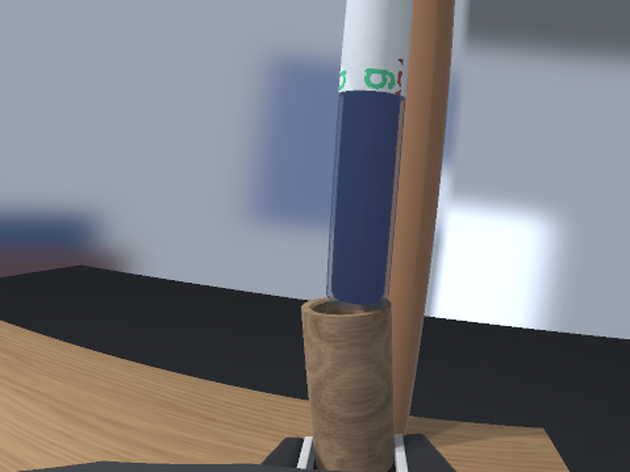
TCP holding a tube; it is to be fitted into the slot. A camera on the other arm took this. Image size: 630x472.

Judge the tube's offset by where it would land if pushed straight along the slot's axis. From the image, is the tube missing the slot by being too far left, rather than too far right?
No
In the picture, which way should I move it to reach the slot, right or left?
left
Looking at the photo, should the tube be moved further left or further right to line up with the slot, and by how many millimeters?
Further left, 1.9 mm
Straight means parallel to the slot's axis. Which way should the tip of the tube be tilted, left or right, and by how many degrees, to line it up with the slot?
Right, 5.8 degrees
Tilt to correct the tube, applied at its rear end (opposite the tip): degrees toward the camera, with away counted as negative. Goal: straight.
-5.4°
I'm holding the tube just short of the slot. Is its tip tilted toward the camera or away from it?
Away from the camera.
